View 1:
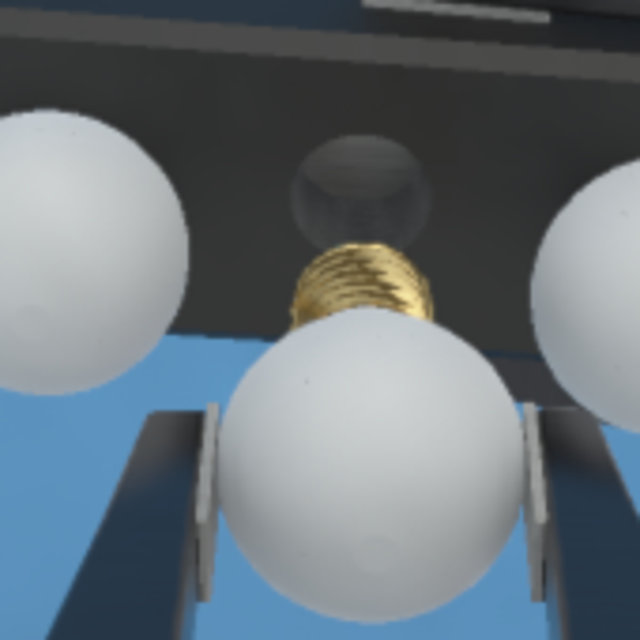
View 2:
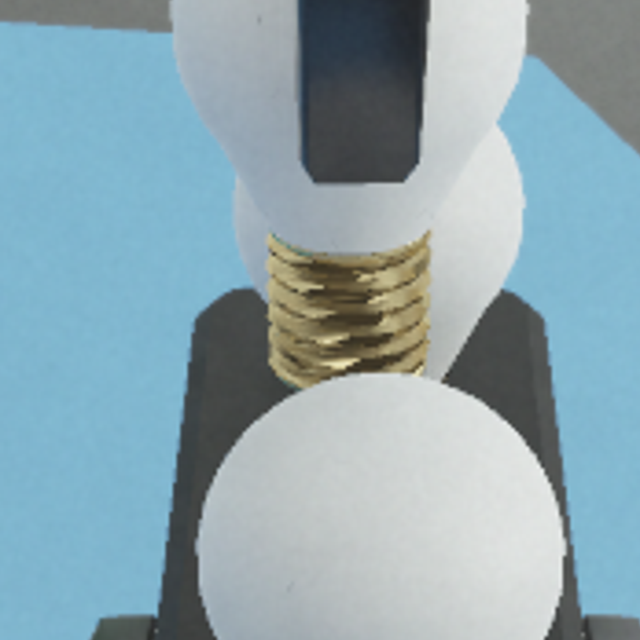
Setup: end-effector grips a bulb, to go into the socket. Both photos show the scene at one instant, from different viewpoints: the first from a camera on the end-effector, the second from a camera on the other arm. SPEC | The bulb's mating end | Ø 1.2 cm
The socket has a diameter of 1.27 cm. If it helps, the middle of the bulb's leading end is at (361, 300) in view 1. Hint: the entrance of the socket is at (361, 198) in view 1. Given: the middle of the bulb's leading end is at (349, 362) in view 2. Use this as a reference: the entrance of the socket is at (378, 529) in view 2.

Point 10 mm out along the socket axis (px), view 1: (360, 251)
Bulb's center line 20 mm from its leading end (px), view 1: (368, 422)
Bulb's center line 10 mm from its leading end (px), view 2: (349, 240)
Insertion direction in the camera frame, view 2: [0.00, 0.81, 0.58]
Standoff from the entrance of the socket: 14.7 mm
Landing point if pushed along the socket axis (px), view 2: (350, 530)
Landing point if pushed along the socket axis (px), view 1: (362, 221)
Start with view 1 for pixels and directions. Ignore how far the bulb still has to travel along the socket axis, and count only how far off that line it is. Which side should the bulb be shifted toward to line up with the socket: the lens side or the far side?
the lens side
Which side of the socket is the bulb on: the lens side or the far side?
the far side
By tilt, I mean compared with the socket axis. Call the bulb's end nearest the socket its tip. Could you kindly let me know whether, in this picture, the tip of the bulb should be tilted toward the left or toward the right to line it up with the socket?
The tip should be tilted toward the right.
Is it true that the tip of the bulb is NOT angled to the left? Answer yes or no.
no
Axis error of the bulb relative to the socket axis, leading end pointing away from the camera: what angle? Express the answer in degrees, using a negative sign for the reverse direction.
0
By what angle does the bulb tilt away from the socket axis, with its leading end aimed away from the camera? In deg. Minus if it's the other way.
0
